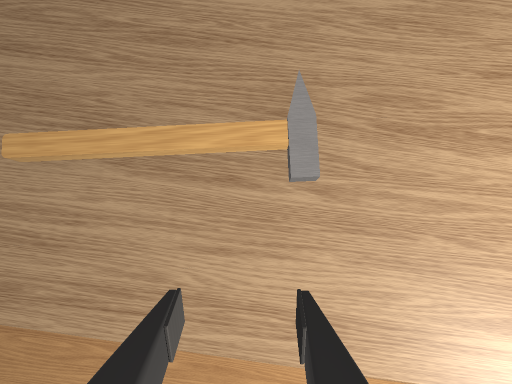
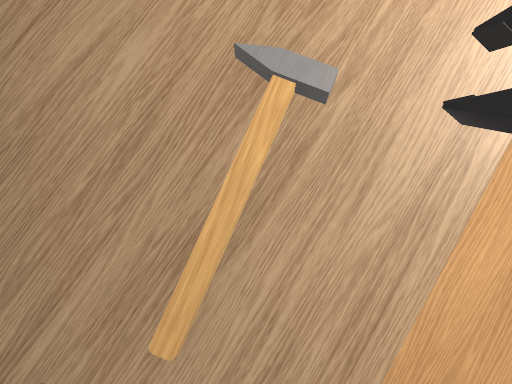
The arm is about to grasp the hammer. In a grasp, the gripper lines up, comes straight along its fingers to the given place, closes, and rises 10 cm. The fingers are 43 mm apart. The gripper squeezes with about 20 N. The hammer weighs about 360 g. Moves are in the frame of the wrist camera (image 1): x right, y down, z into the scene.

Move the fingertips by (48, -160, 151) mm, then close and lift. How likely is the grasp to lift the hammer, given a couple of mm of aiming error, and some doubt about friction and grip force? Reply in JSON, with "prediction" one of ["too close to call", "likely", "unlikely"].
{"prediction": "unlikely"}
